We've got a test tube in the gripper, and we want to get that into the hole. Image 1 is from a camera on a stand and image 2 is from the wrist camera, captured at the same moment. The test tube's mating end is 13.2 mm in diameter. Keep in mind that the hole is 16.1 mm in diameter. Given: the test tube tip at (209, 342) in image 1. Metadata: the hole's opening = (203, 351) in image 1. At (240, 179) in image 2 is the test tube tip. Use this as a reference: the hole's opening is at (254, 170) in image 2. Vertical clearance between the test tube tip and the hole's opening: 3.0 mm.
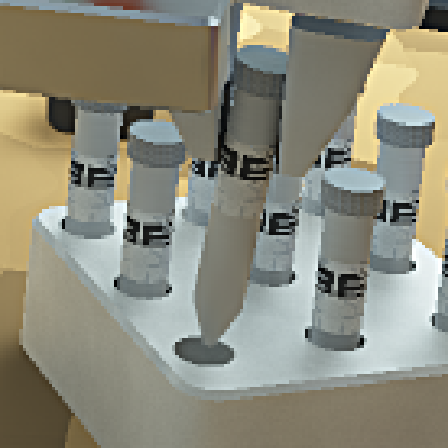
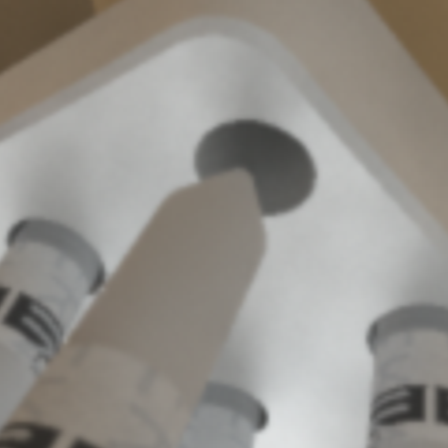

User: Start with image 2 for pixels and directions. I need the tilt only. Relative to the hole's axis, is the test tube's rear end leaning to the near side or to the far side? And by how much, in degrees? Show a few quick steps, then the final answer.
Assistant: Tip at (240, 179)
30 mm back along its center line: (156, 329)
If it were straight, that would be at (183, 344)
The difference has a component of 4.4 px to the near side
At about 6.01 px/mm, that's 4.4 / 6.01 = 0.7 mm
Its rear end leans asin(0.7 / 30) = 1° that way, so its tip points to the far side
=> near side, 1°

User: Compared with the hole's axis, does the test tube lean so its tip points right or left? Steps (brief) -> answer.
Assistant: Tip at (240, 179)
30 mm back along its center line: (156, 329)
If it were straight, that would be at (183, 344)
The difference has a component of 30.5 px left
At about 10.38 px/mm, that's 30.5 / 10.38 = 2.9 mm
Its rear end leans asin(2.9 / 30) = 6° that way, so its tip points right
=> right

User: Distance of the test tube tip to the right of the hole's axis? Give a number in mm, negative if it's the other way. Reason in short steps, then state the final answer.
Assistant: Tip at (240, 179), hole at (254, 170)
Gap along the axis ≈ 3.0 mm
Pushed straight in, it lands at (244, 166)
Its miss has a component of 10.6 px left
Scale that way ≈ 7.79 px/mm
Offset = 10.6 / 7.79 = 1.4 mm
=> -1.4

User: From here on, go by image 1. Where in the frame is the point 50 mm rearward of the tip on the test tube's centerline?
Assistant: (244, 170)

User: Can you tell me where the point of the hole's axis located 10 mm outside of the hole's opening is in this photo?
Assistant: (207, 316)

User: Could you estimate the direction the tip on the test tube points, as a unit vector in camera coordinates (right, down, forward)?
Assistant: [-0.16, 0.95, 0.26]

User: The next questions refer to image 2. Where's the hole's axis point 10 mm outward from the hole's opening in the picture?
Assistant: (239, 215)

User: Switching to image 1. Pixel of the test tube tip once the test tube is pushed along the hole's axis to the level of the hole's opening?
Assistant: (208, 353)

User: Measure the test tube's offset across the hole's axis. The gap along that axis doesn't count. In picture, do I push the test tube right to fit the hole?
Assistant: No

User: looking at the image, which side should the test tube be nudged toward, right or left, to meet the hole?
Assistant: left

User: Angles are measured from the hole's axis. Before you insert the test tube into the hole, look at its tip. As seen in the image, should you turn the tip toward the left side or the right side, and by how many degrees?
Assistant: The right side, 5 degrees
